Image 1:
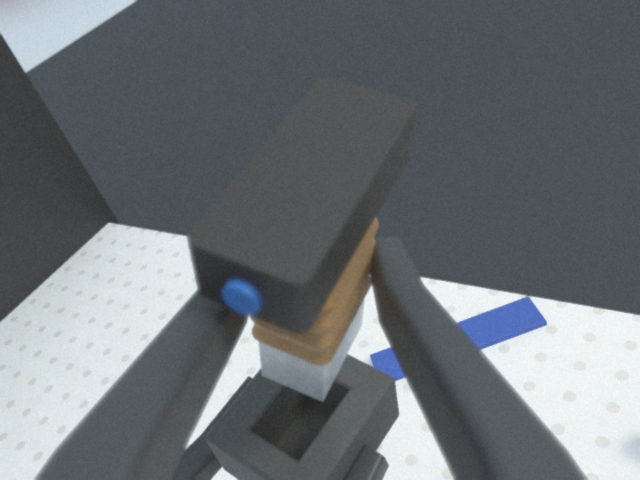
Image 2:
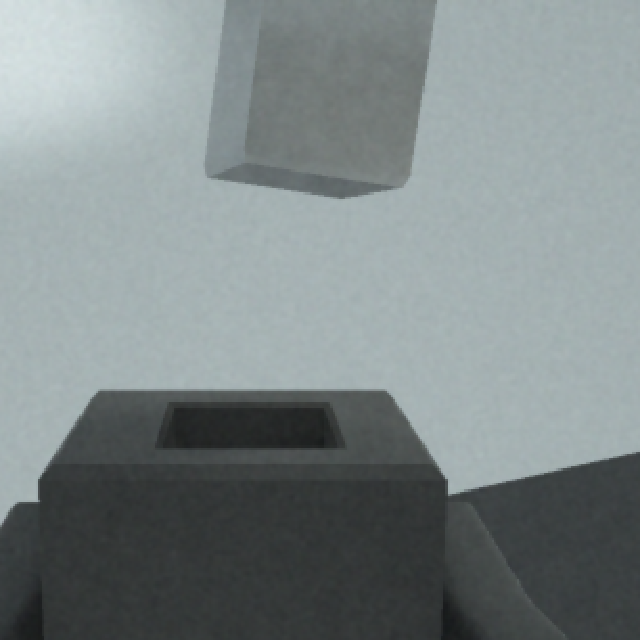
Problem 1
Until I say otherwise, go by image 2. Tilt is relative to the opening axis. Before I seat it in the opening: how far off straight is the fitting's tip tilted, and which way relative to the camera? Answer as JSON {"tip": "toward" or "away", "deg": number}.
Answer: {"tip": "toward", "deg": 5}
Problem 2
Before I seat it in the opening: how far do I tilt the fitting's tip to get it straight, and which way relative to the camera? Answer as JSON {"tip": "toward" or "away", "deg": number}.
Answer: {"tip": "away", "deg": 5}
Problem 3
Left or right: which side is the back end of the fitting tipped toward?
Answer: Right
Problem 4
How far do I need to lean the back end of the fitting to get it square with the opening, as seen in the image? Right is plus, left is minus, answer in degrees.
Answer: -8°
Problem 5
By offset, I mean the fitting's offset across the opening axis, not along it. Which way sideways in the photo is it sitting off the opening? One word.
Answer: right
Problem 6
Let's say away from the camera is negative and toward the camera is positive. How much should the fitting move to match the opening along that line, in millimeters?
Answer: +7.0 mm
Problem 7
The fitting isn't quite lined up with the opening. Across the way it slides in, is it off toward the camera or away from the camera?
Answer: away
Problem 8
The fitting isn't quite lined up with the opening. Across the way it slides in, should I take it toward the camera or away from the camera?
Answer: toward
